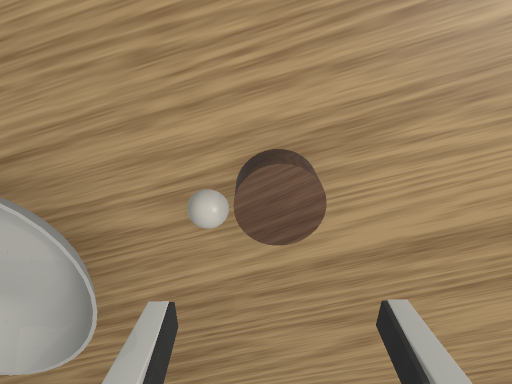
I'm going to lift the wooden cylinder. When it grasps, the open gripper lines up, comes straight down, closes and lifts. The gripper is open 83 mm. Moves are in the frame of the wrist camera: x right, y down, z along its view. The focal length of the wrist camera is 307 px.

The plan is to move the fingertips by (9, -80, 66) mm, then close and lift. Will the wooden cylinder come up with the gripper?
No.

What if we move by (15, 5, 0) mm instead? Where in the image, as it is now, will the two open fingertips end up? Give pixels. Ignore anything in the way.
(214, 325) and (415, 323)

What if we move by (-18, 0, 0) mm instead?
(134, 313) and (335, 312)

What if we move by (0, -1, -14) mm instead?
(166, 326) and (393, 324)

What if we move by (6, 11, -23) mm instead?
(176, 375) and (423, 373)

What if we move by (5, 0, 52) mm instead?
(209, 278) and (351, 277)

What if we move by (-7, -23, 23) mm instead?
(174, 247) and (344, 246)
